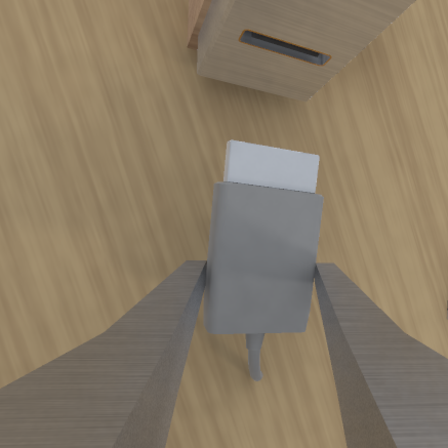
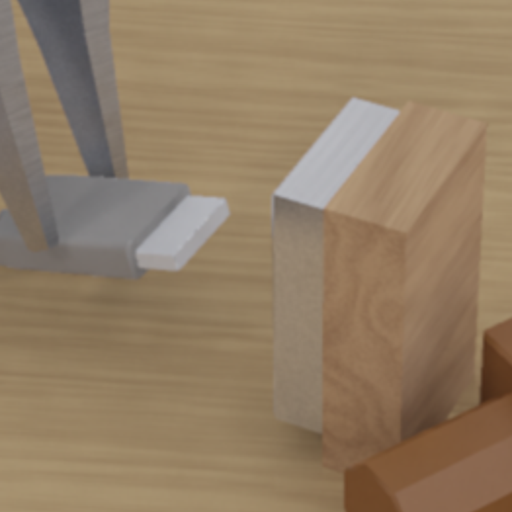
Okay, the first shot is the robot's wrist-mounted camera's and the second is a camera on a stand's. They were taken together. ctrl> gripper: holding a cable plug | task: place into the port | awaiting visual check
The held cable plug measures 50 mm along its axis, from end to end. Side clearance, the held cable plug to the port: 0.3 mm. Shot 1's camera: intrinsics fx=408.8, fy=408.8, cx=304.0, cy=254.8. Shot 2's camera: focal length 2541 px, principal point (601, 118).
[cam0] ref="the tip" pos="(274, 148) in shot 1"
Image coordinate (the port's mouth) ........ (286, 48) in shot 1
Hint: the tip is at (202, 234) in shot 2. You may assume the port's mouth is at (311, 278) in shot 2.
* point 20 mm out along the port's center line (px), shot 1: (285, 117)
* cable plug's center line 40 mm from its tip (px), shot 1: (259, 294)
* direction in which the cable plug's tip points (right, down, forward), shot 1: [0.12, -0.99, -0.12]
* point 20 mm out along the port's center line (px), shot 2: (232, 254)
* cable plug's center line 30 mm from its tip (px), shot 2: (93, 225)
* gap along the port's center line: 29 mm
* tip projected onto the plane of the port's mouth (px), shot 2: (317, 269)
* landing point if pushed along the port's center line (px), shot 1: (276, 45)
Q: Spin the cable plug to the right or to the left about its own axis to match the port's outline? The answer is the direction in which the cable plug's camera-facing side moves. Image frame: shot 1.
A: right
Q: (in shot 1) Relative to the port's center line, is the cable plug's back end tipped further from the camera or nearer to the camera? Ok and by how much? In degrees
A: further, 13.2°
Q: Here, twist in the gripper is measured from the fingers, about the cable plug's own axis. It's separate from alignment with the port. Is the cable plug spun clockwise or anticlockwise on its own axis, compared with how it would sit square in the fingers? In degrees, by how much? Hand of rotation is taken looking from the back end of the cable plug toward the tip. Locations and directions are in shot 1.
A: clockwise, 17.8°
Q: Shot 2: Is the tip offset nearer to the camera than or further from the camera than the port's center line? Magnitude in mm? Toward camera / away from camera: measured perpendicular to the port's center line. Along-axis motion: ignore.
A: further, 2 mm
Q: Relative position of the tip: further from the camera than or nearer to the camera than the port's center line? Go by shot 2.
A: further
